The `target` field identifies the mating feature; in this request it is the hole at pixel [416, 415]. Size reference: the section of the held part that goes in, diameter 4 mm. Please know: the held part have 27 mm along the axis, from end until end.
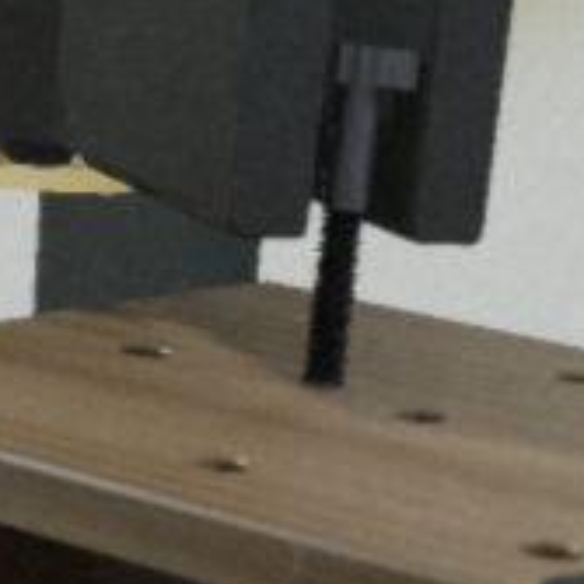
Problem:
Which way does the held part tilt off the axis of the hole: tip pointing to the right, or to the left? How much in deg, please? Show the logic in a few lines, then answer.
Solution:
Tip at x=323, y=383
20 mm back along its center line: x=351, y=140
If it were straight, that would be at x=349, y=141
The difference has a component of 1.3 px to the right
At about 12.22 px/mm, that's 1.3 / 12.22 = 0.1 mm
Its upper end leans asin(0.1 / 20) = 0° that way
Final answer: 0°
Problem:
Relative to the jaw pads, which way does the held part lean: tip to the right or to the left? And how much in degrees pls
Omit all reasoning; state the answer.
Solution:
2° left
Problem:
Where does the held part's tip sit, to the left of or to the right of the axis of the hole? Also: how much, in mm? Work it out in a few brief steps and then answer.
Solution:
Tip at x=323, y=383, hole at x=416, y=415
Gap along the axis ≈ 0.3 mm
Pushed straight in, it lands at x=322, y=387
Its miss has a component of 96.4 px to the left
Scale that way ≈ 12.05 px/mm
Offset = 96.4 / 12.05 = 8.0 mm
Final answer: 8.0 mm left
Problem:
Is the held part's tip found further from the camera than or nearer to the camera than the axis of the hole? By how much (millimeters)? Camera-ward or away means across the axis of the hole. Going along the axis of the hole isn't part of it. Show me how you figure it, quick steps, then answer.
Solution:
Tip at x=323, y=383, hole at x=416, y=415
Gap along the axis ≈ 0.3 mm
Pushed straight in, it lands at x=322, y=387
Its miss has a component of 18.1 px further from the camera
Scale that way ≈ 2.51 px/mm
Offset = 18.1 / 2.51 = 7.2 mm
Final answer: 7.2 mm further
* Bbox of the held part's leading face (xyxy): [299, 380, 346, 387]
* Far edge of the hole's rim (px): x=416, y=410
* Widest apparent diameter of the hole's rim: 54 px
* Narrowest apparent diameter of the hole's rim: 11 px
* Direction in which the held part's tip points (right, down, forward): [-0.10, 0.95, 0.29]
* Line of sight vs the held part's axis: 83°
